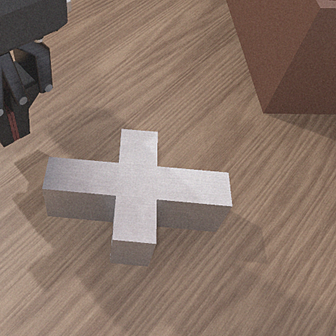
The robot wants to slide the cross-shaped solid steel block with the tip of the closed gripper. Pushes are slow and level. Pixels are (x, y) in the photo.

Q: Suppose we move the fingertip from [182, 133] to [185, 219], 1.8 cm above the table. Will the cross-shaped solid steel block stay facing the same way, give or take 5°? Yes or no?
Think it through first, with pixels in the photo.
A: In the photo, it goes mostly down.
The center of mass is at [134, 195]. Projected to the push's height, it's at [135, 191].
The push's line passes right of the center of mass.
Pushing down, right of the center of mass, turns it clockwise.
Answer: No
